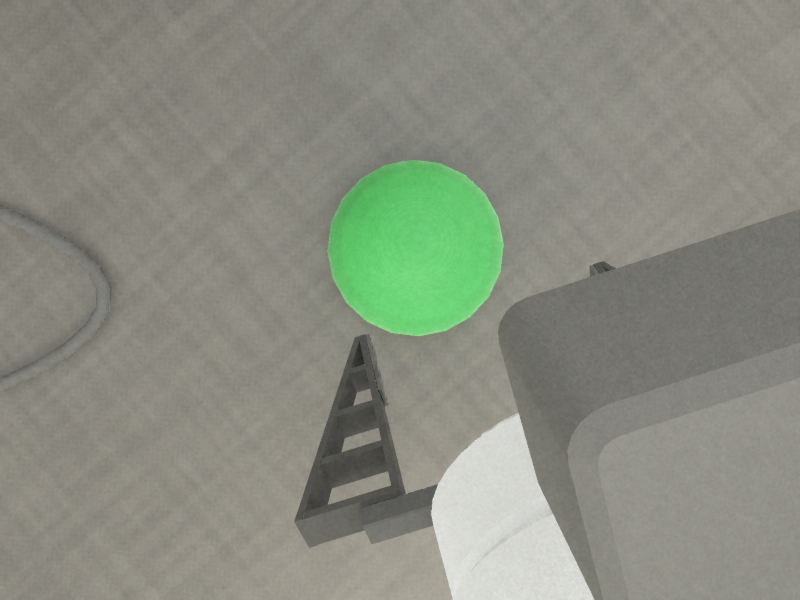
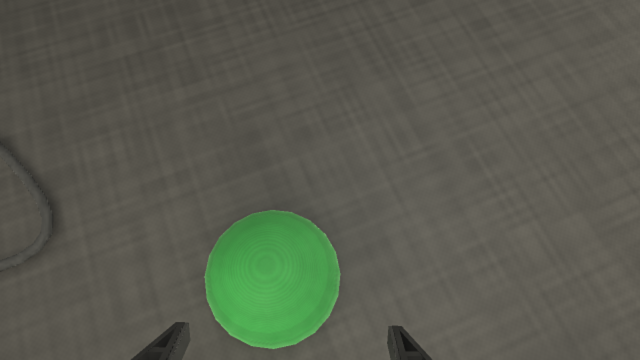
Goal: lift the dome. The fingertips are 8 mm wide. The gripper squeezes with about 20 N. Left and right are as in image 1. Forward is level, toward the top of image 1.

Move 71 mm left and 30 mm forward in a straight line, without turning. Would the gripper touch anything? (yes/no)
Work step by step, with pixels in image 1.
Path of the gripper's tip: (480, 308) to (253, 212)
Height above the table: 52 mm to 52 mm
Nothing is in the way.
Answer: no
